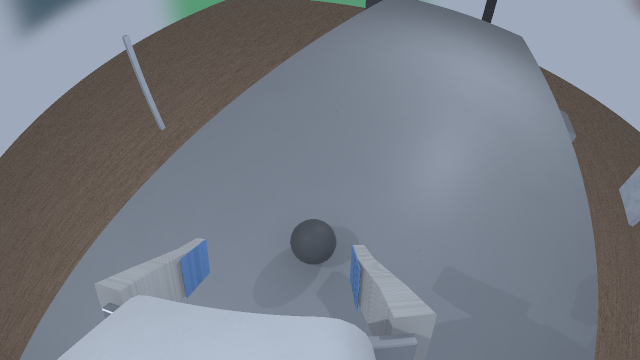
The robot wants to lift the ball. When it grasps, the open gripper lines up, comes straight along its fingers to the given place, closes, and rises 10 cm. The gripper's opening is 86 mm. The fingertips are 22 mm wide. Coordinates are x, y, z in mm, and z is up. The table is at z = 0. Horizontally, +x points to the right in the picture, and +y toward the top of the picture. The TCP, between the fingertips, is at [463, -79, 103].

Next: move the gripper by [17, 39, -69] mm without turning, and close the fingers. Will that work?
No.

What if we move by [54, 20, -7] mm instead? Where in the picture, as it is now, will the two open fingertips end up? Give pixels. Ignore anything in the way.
[298, 235] and [427, 234]

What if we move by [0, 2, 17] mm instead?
[199, 241] and [353, 248]

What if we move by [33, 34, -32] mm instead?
[273, 233] and [387, 235]

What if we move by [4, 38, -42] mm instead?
[240, 233] and [347, 237]

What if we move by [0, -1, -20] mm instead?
[218, 268] and [347, 274]

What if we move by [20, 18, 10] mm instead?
[238, 224] and [383, 227]

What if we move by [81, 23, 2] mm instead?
[340, 224] and [465, 221]

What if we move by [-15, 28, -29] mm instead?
[210, 235] and [324, 241]
